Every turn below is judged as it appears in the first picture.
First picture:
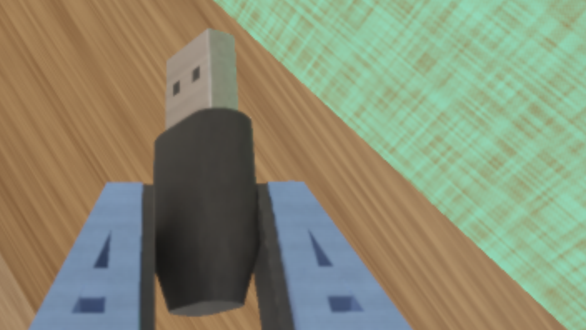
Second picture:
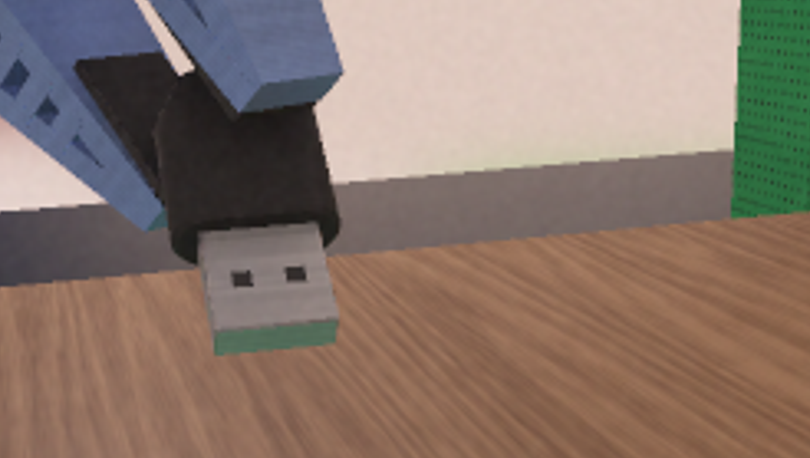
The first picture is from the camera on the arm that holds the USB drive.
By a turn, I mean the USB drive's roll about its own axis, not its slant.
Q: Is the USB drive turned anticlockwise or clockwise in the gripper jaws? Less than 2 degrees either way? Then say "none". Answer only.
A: clockwise
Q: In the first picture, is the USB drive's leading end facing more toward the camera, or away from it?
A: away
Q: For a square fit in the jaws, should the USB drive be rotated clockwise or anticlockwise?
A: anticlockwise
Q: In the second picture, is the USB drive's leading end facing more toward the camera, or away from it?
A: toward
